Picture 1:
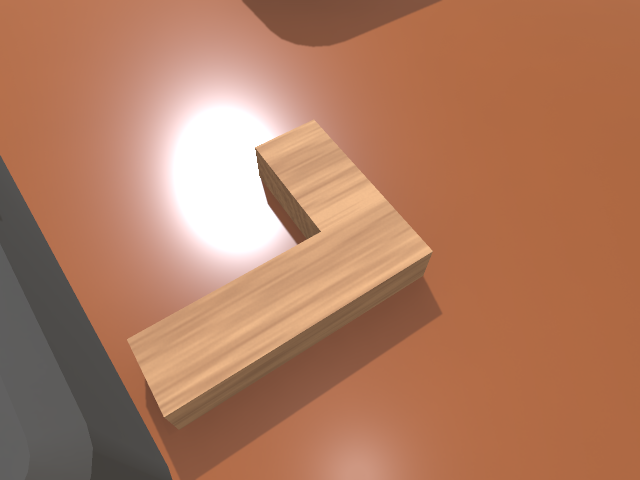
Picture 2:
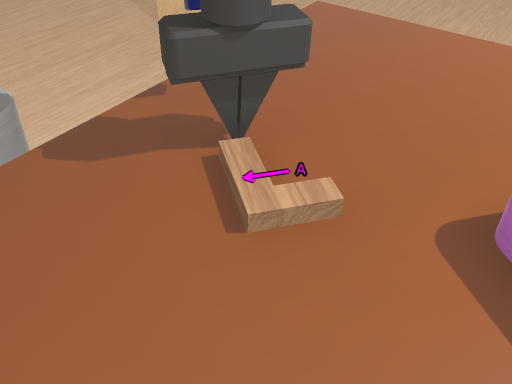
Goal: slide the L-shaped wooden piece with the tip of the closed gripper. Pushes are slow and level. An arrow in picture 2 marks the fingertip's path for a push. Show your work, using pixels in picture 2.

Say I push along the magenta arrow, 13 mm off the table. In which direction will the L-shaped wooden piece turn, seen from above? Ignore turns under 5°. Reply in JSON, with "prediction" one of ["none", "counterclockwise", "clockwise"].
Center of mass: (266, 187)
Path: (287, 171) to (244, 177)
Looking along the push, its line passes 11 mm right of the center of mass.
Pushing on the right turns it counterclockwise.
Answer: {"prediction": "counterclockwise"}
